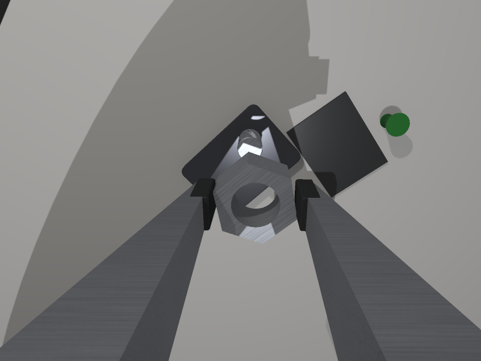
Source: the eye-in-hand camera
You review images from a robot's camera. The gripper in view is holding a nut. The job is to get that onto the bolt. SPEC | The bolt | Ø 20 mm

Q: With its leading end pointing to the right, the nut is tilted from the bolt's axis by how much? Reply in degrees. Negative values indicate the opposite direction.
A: 1
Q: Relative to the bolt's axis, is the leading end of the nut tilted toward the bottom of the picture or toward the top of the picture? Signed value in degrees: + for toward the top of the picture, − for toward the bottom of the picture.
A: 1
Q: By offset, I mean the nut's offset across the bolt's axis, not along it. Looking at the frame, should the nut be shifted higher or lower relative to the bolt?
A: Lower
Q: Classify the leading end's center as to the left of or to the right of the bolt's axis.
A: Right
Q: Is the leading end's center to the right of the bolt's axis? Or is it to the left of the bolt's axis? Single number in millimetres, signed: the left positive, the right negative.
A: -3.3
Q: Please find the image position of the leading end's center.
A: [255, 189]
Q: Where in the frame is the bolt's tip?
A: [249, 149]
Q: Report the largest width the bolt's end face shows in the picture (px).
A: 24
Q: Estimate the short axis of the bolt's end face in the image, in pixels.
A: 23
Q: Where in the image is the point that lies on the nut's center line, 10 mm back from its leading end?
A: [255, 198]
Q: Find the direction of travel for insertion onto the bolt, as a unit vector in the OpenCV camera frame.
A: [-0.02, -0.30, 0.95]
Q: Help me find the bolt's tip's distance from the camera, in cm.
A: 22.3 cm
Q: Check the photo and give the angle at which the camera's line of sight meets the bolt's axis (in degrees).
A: 15
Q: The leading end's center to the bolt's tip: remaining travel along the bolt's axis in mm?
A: Can't tell exactly when looking along the axis: roughly 81 to 104 mm. A side view would help.
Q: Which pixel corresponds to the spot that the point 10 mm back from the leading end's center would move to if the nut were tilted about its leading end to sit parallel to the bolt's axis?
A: [256, 197]
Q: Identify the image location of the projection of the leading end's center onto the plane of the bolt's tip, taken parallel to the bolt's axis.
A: [254, 143]
